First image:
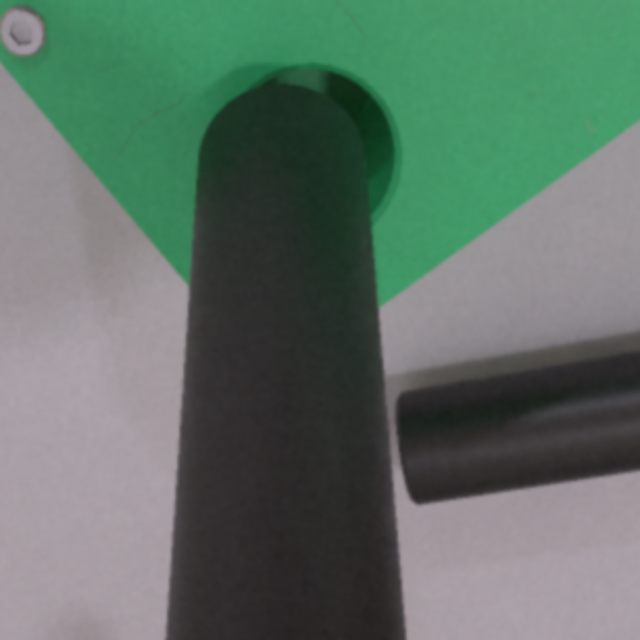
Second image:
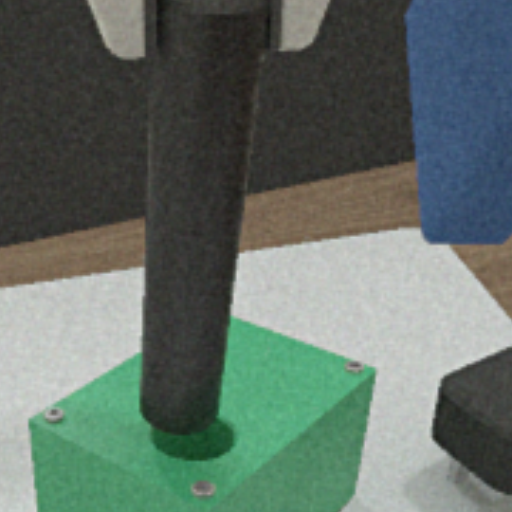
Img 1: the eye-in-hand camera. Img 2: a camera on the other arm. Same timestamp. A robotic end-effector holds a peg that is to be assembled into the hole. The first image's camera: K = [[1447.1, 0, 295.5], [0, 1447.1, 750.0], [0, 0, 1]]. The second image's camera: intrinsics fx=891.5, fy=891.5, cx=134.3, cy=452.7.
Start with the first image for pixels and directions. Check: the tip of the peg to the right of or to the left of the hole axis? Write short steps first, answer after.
Tip at (281, 164), hole at (310, 161)
Gap along the axis ≈ 7.6 mm
Pushed straight in, it lands at (281, 145)
Its miss has a component of 27.7 px to the left
Scale that way ≈ 7.09 px/mm
Offset = 27.7 / 7.09 = 3.9 mm
=> left

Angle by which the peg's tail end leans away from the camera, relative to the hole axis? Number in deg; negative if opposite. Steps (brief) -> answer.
If it were straight, the peg would be seen about 18° from end-on
It's seen about 27° from end-on
Its tail end leans 27 - 18 = 9° further from the camera, so its tip points nearer to the camera
=> 9

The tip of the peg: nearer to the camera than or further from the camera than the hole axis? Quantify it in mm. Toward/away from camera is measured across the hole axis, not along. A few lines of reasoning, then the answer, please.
The first image: tip at (281, 164), hole at (310, 161)
The second image: tip at (179, 409), hole at (193, 433)
Let g be the gap along the axis, d the offset away from the first image's camera, and s the offset to the right in the first image
s ≈ -3.9 mm
In the first image it looks 0.1 mm out along the axis: 0.31 g + 0.95 d + 0.03 s = 0.1
In the second image it looks 6.8 mm out along the axis: 0.82 g - 0.55 d + 0.19 s = 6.8
Solving: g = 7.7 mm, d = -2.3 mm
=> nearer, 2.3 mm

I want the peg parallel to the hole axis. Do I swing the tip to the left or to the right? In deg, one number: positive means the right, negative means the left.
-1
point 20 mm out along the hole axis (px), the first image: (313, 212)
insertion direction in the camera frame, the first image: [-0.01, -0.65, 0.76]
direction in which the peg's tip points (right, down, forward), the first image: [-0.01, -0.76, 0.65]
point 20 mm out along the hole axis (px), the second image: (195, 375)
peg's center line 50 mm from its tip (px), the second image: (190, 260)
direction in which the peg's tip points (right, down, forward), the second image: [-0.02, 0.70, 0.71]
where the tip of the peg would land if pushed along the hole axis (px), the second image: (178, 431)

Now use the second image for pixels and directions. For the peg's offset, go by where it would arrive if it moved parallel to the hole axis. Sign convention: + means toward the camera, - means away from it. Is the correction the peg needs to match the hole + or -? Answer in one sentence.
The correction is +.
